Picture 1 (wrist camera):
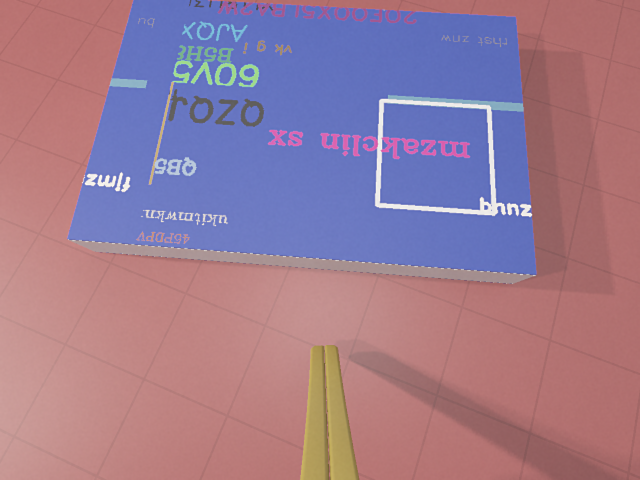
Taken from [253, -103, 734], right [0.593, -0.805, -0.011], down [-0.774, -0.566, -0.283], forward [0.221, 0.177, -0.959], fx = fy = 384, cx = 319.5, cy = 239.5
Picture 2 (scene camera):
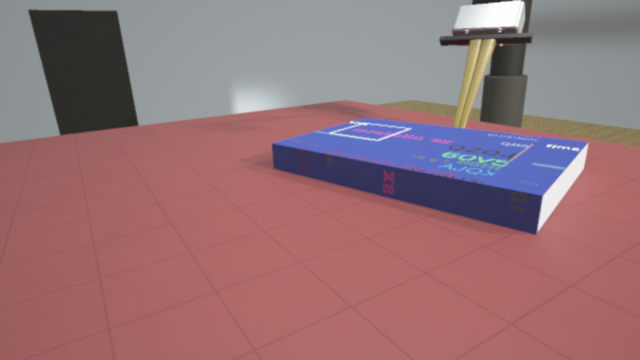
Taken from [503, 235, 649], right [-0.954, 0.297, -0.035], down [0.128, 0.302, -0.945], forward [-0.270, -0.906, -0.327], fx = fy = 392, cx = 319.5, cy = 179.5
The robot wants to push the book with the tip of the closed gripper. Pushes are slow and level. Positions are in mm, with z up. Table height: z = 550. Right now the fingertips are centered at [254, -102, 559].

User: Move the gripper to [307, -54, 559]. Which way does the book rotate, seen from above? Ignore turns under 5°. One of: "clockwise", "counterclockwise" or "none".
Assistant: none
